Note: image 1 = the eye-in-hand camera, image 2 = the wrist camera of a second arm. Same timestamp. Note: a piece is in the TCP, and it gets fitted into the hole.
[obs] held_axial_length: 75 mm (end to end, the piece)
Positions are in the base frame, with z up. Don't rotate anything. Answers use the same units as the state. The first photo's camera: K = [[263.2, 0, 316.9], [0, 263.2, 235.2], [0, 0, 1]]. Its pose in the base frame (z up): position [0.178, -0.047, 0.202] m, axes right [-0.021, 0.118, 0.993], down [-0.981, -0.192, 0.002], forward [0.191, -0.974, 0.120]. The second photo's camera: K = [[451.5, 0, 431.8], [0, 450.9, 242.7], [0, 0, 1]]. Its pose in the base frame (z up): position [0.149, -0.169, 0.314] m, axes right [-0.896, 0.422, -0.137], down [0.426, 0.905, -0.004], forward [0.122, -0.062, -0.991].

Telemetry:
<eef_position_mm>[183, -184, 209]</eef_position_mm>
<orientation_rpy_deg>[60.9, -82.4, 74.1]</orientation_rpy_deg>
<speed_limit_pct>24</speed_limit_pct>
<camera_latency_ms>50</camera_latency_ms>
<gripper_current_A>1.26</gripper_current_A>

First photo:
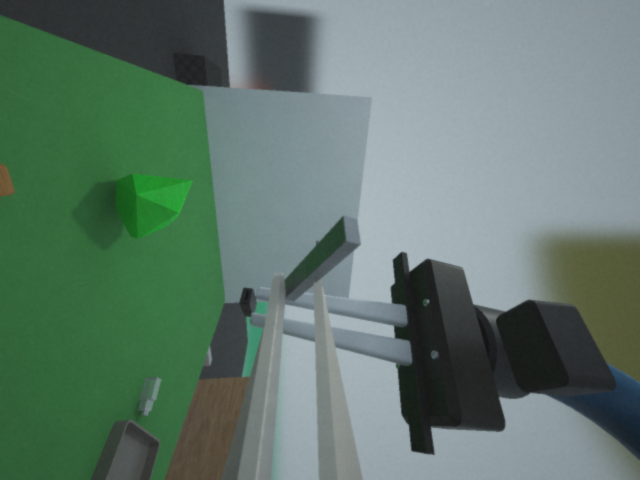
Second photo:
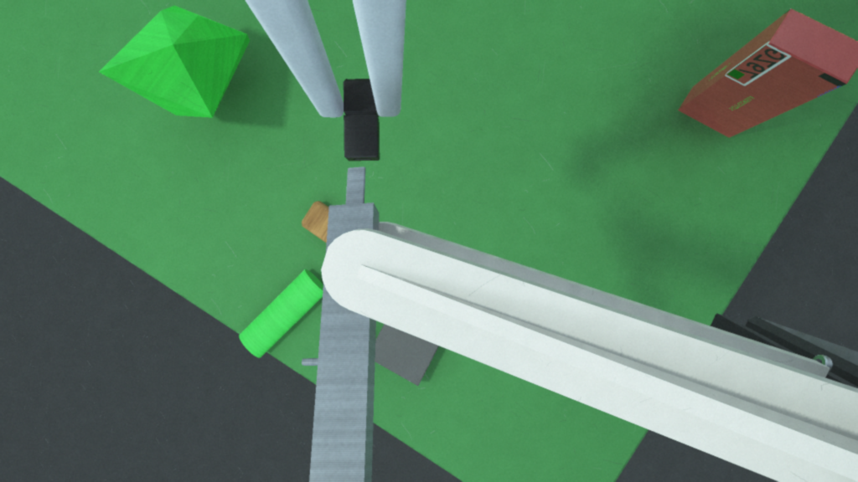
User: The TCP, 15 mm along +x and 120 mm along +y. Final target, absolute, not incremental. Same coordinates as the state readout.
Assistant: [198, -64, 209]
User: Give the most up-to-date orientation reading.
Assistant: [60.9, -82.4, 74.1]
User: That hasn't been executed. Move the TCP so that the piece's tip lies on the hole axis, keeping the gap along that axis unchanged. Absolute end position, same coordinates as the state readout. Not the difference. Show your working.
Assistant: Now at [183, -184, 209]
Move by [4, -2, -21]
x: 183 + 4 = 187
y: -184 - 2 = -186
z: 209 - 21 = 188
=> [187, -186, 188]
